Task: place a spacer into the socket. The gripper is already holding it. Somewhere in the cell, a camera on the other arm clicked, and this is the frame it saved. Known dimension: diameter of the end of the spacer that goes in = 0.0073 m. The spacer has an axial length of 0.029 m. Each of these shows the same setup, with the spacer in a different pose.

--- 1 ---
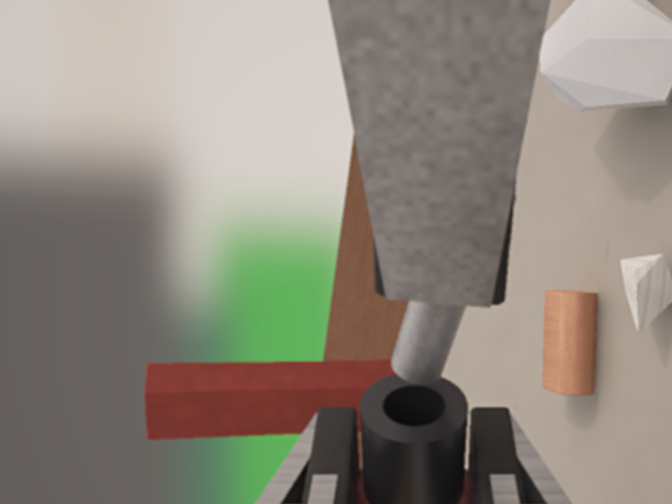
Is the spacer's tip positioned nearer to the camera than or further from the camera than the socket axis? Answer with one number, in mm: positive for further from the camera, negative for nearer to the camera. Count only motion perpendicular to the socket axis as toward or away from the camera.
4.6
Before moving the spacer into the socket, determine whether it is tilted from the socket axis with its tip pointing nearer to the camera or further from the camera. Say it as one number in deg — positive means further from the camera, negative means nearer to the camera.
5
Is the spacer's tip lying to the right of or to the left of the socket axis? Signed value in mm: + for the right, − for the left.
0.4
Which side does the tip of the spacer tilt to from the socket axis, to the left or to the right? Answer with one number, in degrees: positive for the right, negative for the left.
-13
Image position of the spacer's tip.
(417,366)

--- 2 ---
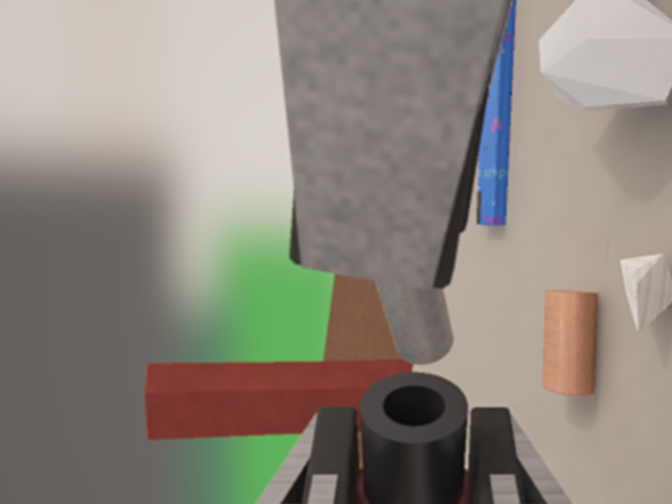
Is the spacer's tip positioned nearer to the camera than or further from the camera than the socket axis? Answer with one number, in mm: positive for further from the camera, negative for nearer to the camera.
-2.9
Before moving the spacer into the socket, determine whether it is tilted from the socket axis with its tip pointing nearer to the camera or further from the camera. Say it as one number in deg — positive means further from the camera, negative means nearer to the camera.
16
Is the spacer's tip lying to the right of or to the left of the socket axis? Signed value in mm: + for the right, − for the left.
1.3
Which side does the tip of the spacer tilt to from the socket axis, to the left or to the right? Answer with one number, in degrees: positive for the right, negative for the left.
10
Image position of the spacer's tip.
(424,341)

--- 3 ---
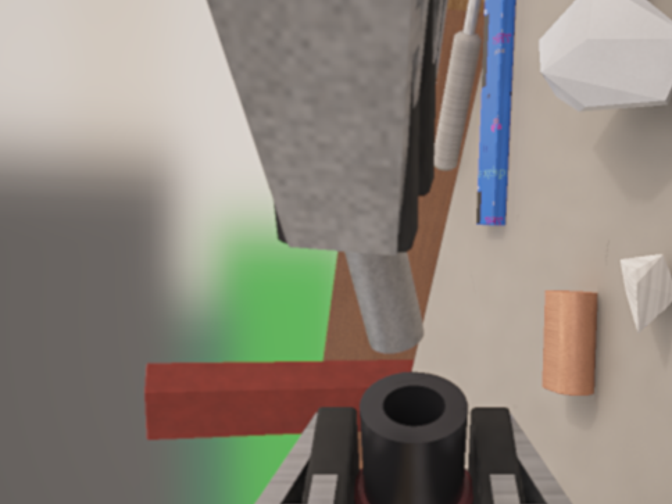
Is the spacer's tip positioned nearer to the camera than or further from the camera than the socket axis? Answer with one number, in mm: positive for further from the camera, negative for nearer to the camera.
1.3
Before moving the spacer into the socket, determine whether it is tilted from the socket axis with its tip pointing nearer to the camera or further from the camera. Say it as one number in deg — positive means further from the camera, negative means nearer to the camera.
-1
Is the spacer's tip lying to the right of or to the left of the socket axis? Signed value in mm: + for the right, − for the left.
-2.3
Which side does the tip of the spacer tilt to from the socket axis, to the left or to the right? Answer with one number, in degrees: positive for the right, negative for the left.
11
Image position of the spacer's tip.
(396,336)

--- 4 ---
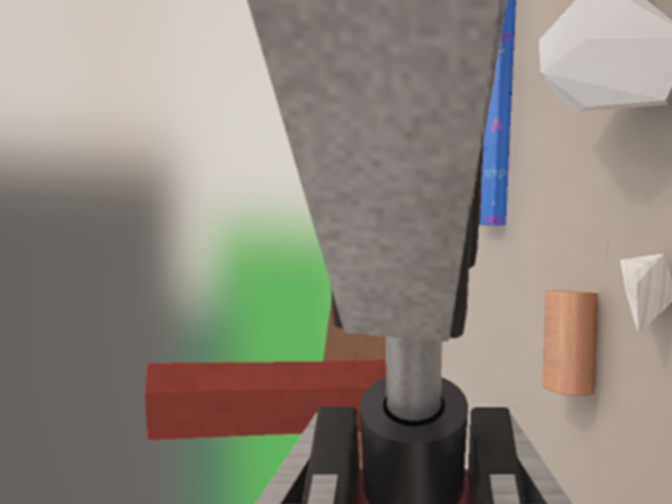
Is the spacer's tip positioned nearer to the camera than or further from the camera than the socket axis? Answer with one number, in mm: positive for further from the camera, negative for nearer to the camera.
0.0
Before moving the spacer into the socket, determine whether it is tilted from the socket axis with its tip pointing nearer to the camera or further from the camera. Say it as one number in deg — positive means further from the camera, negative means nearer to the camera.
0
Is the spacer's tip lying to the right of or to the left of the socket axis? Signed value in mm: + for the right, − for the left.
0.0
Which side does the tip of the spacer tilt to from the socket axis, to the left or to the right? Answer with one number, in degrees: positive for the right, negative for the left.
0
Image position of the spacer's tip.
(414,402)
